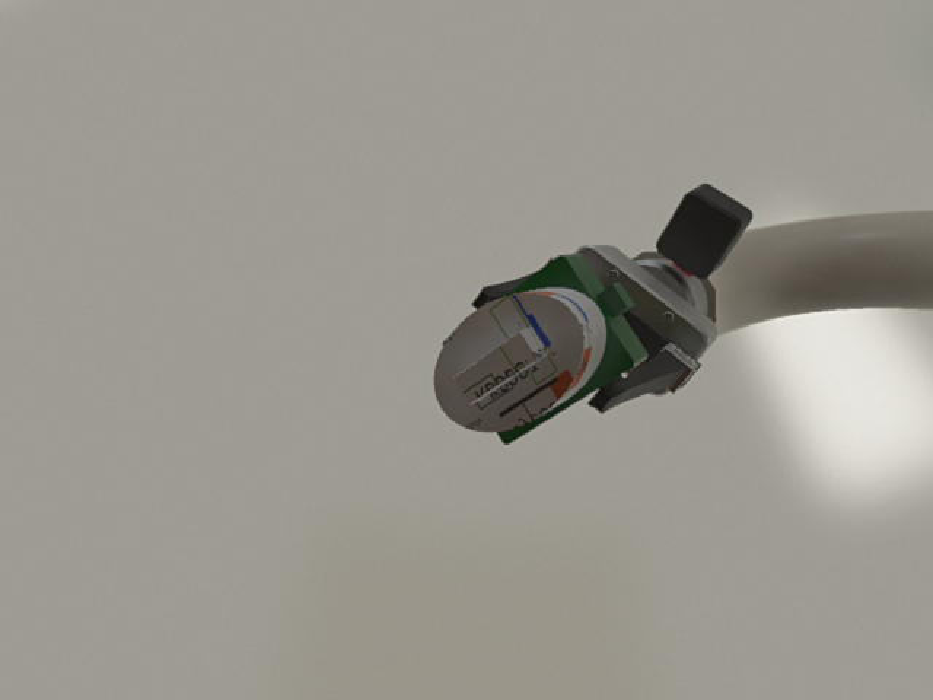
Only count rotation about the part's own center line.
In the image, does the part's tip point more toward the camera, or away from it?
Toward
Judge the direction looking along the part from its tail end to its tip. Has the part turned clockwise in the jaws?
No
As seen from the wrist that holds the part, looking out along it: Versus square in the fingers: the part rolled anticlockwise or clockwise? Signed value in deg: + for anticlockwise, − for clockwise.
18
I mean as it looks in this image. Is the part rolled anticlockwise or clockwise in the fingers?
Clockwise
